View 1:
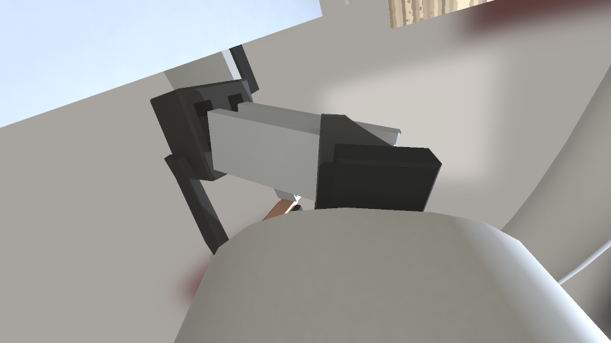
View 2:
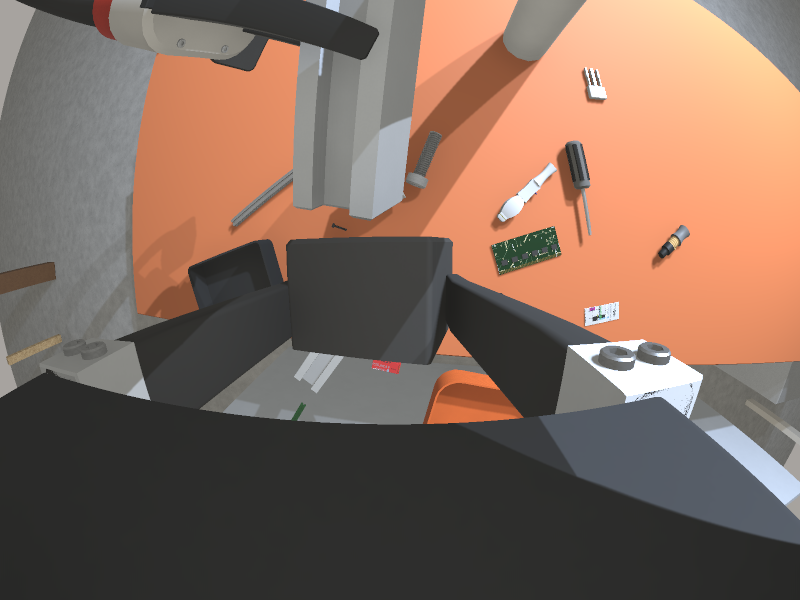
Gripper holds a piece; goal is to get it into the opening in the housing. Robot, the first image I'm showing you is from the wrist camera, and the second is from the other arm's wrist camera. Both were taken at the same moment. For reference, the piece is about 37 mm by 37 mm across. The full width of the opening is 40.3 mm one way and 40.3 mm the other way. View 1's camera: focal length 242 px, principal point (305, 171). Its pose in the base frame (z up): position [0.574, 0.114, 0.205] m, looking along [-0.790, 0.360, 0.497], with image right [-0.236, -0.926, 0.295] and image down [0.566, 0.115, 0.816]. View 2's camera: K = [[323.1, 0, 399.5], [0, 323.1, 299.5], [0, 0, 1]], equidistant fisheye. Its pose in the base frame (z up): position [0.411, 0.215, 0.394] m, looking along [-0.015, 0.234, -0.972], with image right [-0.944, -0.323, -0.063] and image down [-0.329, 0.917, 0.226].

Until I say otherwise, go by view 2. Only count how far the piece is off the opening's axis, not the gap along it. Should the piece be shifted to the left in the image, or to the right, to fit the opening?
It should be shifted to the right.

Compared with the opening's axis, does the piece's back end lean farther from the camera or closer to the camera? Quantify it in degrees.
closer, 21°

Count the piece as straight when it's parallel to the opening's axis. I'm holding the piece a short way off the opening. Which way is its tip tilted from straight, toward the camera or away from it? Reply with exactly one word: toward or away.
away

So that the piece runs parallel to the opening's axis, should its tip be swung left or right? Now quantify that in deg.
right, 4°

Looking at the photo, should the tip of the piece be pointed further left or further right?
It should be pointed further right.

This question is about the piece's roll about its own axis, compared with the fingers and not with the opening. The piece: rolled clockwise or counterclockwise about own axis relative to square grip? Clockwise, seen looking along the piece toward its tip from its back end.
clockwise
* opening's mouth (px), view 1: (228, 125)
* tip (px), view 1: (229, 133)
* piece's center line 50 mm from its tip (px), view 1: (296, 150)
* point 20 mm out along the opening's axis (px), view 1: (245, 123)
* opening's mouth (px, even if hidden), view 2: (376, 237)
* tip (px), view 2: (350, 204)
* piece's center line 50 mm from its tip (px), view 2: (358, 93)
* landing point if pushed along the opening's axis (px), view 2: (350, 238)
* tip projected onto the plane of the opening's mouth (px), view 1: (216, 134)

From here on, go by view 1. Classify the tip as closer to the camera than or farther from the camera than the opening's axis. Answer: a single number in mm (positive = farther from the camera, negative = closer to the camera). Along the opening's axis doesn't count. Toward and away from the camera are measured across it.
-10.5

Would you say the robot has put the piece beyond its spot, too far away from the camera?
No
